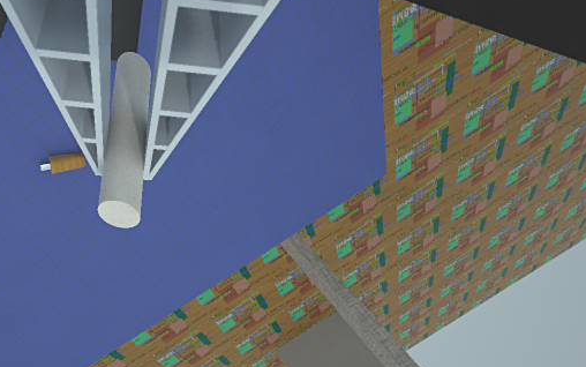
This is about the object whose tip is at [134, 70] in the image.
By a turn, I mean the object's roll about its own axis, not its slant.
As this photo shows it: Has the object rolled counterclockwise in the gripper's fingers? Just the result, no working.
yes

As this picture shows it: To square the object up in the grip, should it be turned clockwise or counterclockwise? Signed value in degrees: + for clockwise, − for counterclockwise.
18

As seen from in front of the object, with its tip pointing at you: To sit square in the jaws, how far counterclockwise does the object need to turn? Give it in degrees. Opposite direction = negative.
18
